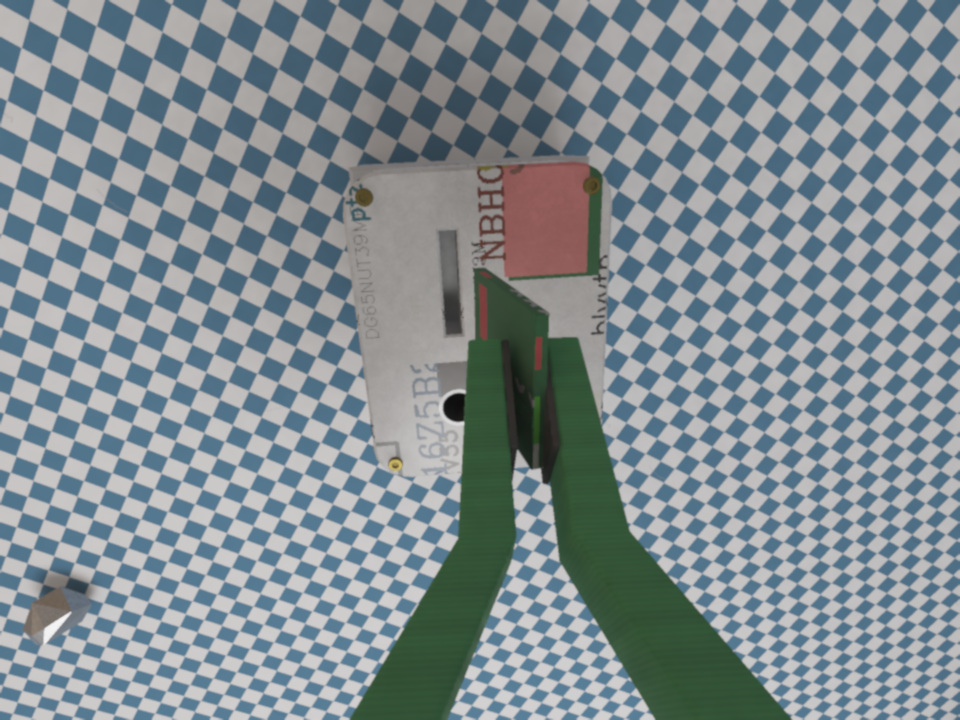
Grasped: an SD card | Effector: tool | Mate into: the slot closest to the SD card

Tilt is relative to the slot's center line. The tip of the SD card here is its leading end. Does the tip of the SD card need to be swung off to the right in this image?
Yes.

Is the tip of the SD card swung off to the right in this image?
No.

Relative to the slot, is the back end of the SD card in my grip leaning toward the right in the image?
Yes

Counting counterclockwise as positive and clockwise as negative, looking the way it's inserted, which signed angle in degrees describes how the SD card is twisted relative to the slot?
-2°

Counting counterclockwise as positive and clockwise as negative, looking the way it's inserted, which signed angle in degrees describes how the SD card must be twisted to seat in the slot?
2°

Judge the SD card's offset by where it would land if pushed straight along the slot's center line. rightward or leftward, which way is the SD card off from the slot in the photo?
rightward

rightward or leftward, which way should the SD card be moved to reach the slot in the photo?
leftward

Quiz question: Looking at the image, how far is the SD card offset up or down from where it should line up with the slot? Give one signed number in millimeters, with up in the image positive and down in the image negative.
-2 mm

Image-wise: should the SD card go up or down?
Up
